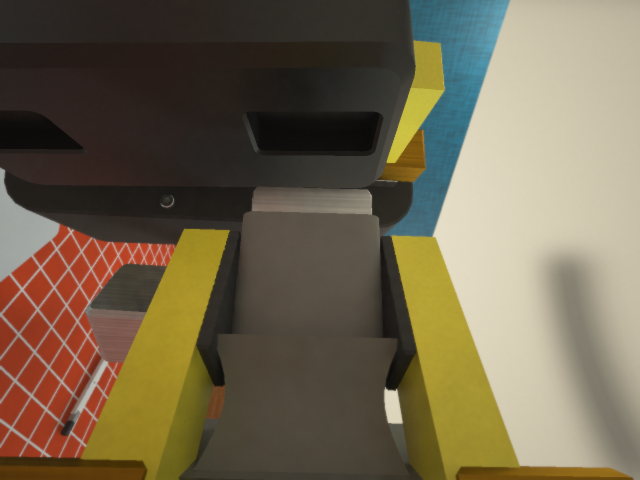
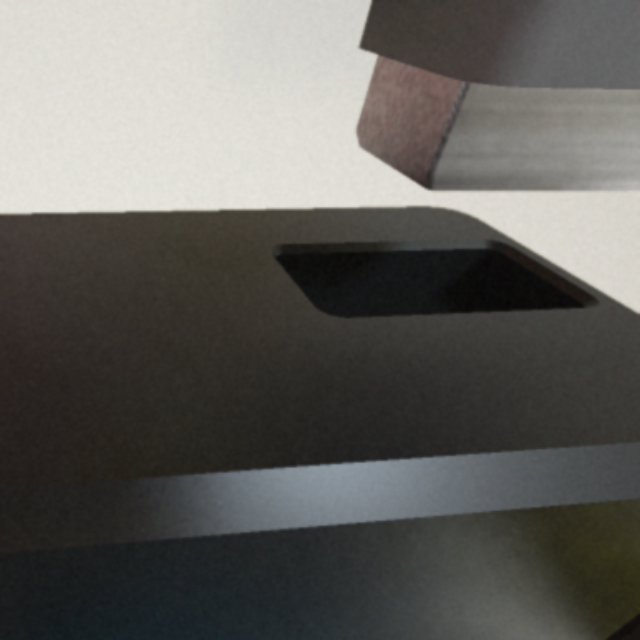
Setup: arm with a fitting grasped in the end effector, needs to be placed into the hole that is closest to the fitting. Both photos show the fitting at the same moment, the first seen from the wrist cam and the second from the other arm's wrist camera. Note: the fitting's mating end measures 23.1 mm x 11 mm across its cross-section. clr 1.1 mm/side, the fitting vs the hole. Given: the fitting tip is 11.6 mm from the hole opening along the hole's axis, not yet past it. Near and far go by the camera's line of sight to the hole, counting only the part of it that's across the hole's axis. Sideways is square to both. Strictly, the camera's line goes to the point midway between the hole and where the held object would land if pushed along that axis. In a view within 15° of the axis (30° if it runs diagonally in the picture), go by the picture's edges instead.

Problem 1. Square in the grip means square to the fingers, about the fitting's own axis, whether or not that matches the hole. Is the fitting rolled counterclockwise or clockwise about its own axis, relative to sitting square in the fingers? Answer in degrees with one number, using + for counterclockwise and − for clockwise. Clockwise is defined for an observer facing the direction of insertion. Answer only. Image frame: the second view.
1
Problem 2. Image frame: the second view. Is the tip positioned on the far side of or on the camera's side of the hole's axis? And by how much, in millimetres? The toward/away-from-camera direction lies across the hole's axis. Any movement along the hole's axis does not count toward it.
4 mm to the camera's side
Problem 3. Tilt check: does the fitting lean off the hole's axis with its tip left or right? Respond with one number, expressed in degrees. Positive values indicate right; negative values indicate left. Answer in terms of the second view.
0
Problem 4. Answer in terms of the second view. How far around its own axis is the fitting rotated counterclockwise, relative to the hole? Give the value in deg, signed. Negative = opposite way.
-2
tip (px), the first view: (312, 199)
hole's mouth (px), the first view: (313, 135)
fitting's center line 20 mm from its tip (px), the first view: (309, 294)
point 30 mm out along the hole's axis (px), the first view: (308, 280)
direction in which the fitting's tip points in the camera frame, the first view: [0.02, -0.95, 0.32]
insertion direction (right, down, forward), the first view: [0.02, -0.95, 0.32]
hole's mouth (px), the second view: (423, 273)
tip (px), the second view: (530, 166)
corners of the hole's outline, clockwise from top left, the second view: (273, 247), (497, 241), (597, 303), (329, 314)
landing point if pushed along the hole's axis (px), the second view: (460, 304)
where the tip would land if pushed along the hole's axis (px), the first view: (313, 151)
